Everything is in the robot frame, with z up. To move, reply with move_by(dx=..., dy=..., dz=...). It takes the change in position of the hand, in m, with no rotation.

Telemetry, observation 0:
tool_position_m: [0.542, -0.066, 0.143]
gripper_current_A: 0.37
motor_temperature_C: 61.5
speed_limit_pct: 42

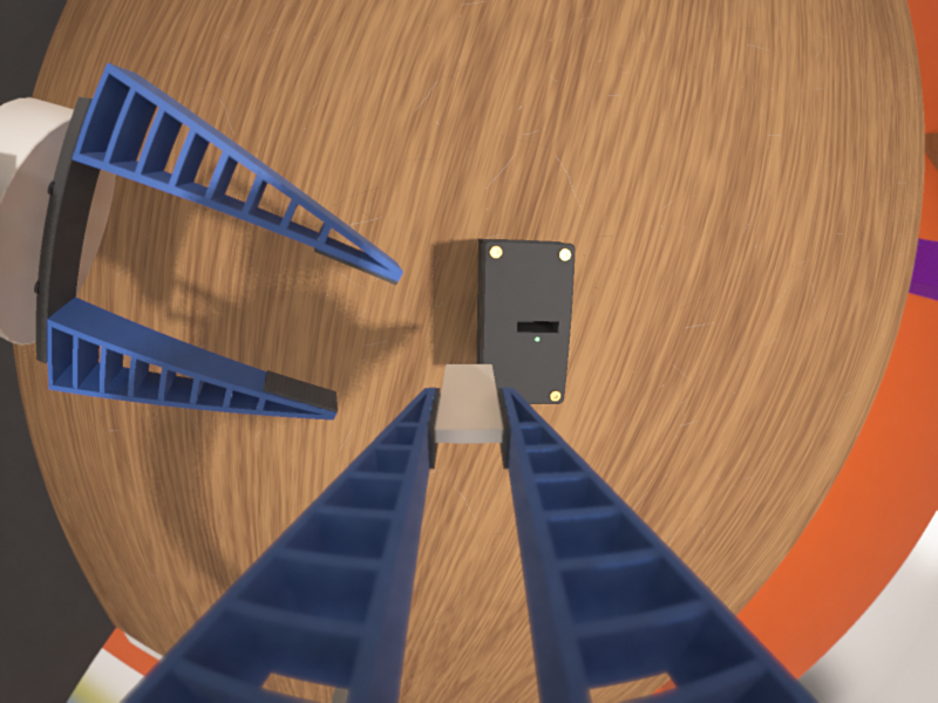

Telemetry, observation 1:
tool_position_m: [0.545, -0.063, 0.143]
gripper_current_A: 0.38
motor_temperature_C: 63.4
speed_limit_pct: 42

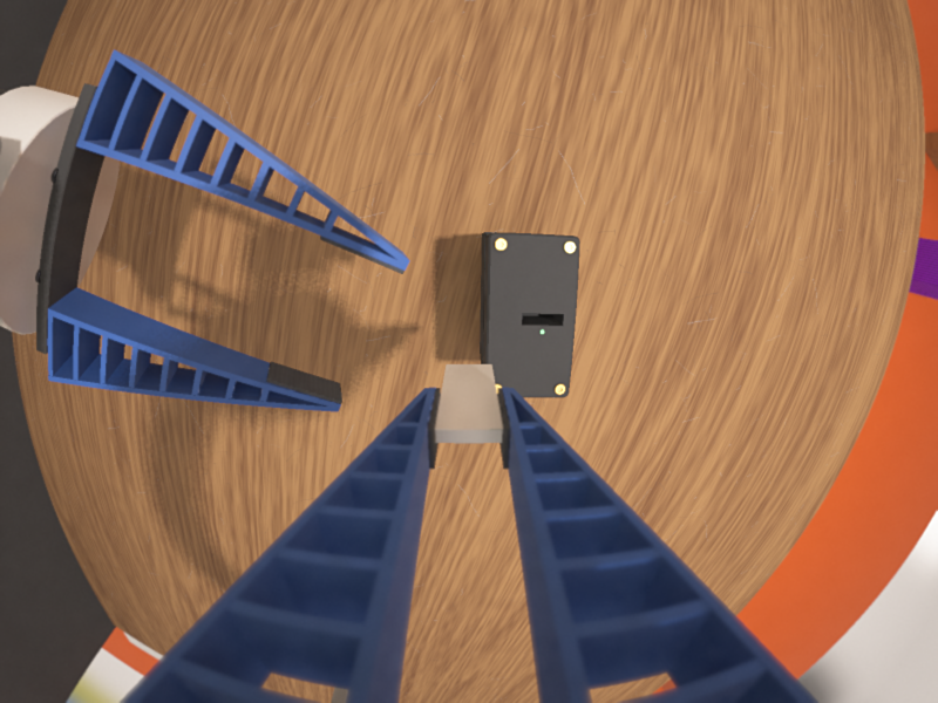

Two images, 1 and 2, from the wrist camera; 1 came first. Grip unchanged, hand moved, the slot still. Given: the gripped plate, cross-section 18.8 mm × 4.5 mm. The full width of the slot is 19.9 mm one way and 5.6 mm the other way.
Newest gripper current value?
0.38 A
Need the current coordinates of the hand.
[0.545, -0.063, 0.143]
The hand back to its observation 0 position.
move_by(dx=-0.003, dy=-0.003, dz=0.000)
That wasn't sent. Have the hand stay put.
move_by(dx=0.000, dy=0.000, dz=0.000)
